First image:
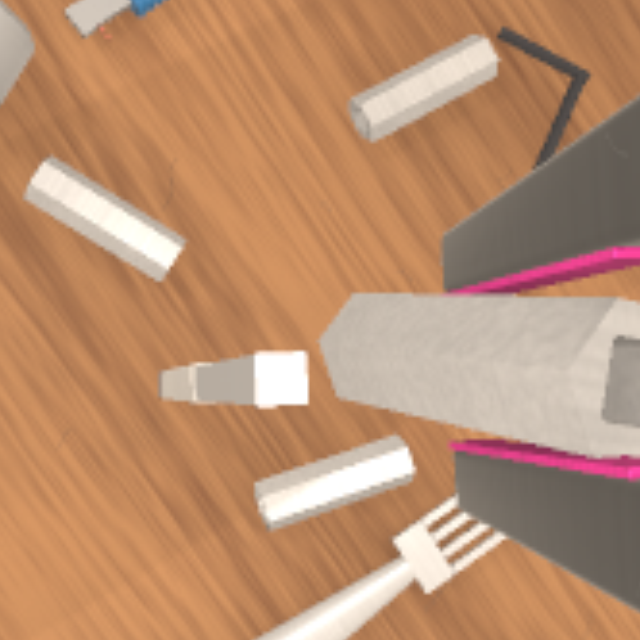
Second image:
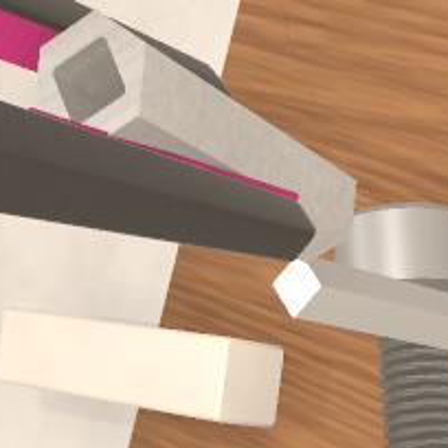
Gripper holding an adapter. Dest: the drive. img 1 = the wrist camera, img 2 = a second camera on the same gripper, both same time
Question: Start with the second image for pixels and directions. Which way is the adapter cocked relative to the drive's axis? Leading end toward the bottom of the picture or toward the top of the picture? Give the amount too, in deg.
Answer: Down, 7 deg
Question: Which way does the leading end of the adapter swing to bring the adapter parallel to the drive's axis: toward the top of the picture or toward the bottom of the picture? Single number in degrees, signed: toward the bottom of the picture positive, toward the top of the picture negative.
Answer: -7
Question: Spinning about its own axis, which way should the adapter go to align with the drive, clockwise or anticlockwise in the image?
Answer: It should go anticlockwise.
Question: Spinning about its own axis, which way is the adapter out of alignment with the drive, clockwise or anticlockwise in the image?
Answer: It's out clockwise.
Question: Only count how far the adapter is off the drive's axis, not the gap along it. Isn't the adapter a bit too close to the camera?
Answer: Yes
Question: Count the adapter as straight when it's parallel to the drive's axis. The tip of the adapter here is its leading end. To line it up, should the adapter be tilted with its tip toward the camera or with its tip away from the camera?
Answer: Tilt it 12° with its tip toward the camera.
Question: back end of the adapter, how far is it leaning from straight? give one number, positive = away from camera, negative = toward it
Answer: -12°
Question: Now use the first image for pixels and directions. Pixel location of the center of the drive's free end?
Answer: (281, 378)
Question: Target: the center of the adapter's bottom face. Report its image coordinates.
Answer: (370, 349)
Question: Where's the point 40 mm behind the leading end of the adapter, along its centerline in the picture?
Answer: (605, 379)
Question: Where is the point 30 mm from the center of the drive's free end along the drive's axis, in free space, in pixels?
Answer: (343, 375)
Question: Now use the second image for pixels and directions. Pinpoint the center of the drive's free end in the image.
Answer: (296, 285)
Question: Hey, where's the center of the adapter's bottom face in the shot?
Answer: (312, 209)
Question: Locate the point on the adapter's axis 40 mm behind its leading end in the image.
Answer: (115, 96)
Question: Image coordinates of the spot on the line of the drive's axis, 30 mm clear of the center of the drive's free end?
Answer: (113, 241)
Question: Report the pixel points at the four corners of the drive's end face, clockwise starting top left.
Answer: (299, 251), (321, 286), (293, 319), (272, 284)
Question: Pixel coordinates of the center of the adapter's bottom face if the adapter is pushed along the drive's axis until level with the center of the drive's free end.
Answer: (332, 215)
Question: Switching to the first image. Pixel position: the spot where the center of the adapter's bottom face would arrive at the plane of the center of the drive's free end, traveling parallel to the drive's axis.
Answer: (362, 350)
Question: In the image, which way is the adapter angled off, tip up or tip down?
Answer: Tip up
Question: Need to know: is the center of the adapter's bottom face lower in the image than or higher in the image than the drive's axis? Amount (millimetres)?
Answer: Higher, 3.4 mm
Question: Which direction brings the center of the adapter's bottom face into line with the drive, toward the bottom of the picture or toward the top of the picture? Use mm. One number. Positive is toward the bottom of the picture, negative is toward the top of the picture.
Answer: +3.4
